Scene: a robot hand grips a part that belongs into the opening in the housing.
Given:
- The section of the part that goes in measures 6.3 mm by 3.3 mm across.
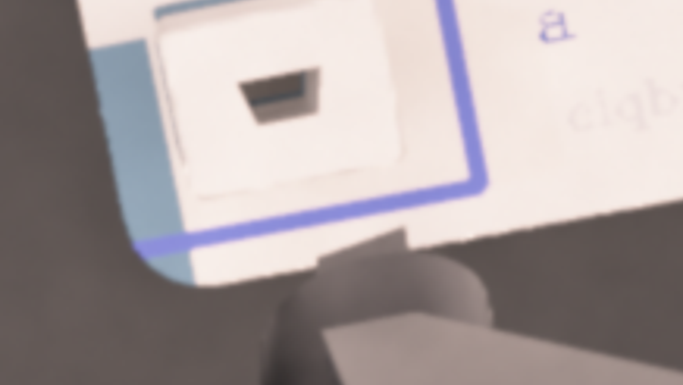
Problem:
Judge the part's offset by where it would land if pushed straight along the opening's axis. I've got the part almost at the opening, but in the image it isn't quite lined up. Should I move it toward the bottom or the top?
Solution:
top
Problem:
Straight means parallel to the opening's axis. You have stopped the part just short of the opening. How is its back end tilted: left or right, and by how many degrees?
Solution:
Left, 7°
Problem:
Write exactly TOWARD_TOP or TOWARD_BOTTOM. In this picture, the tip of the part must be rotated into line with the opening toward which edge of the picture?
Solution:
TOWARD_BOTTOM
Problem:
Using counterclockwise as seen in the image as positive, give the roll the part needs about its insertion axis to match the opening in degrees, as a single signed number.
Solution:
-12
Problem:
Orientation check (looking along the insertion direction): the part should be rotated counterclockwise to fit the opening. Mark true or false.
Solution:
False
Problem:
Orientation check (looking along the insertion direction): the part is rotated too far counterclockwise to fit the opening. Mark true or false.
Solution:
True
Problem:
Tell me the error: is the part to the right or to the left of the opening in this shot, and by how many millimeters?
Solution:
To the right, 1.8 millimeters
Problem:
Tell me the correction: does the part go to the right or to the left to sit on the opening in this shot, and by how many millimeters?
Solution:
To the left, 1.8 millimeters
